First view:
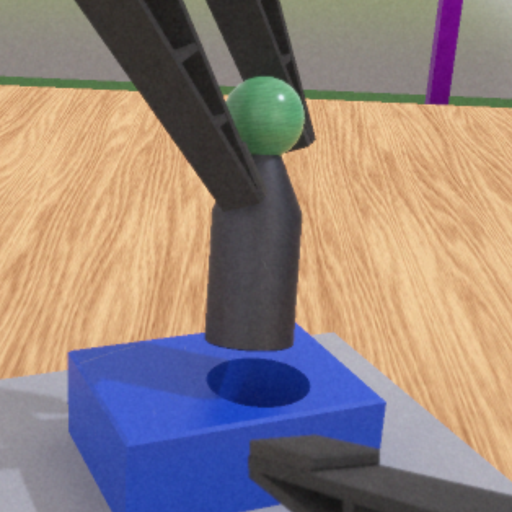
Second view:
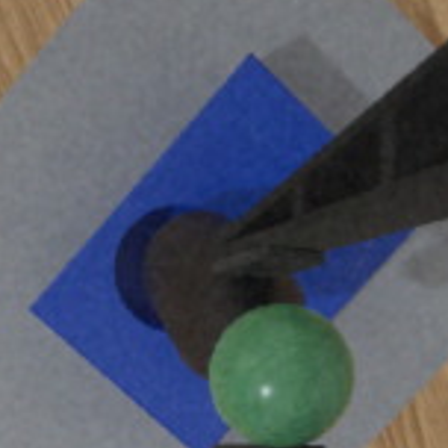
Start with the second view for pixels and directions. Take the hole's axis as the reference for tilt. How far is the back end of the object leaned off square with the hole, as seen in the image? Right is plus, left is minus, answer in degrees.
6°

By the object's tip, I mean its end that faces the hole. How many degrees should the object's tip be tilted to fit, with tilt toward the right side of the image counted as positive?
6°

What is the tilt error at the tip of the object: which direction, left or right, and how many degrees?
Left, 6°

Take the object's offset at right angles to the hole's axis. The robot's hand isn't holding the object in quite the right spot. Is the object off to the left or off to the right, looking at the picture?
It's off to the right.

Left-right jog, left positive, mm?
3.4 mm

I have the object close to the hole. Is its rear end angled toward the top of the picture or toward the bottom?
Bottom

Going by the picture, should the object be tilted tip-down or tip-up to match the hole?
tip-down

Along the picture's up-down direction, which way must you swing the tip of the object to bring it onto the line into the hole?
Downward
